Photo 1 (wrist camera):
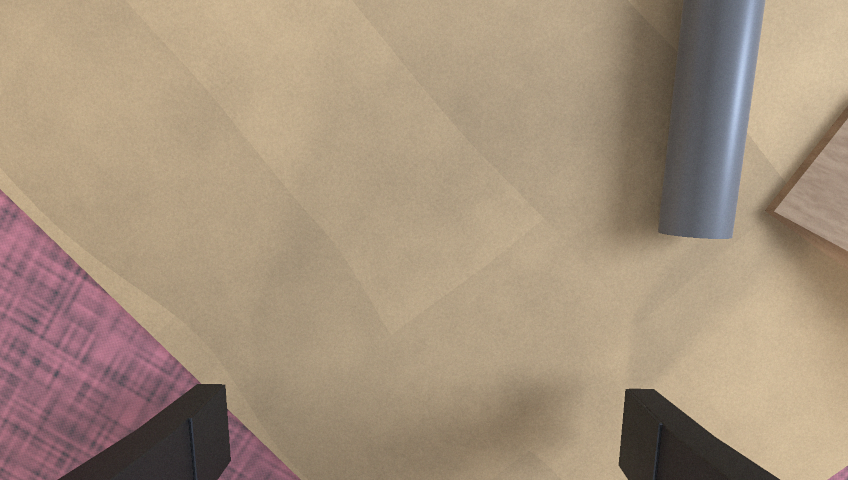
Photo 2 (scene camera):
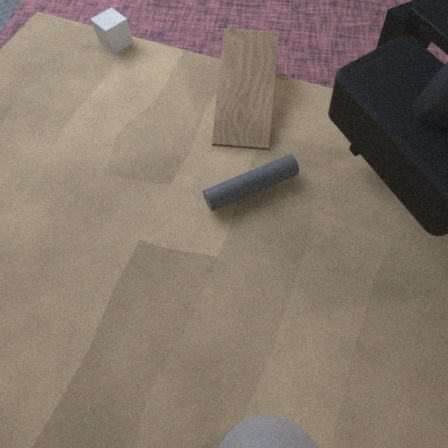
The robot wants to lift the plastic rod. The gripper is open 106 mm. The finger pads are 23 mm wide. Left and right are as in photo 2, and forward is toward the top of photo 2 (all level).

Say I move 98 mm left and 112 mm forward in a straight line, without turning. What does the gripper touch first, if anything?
The wooden wedge
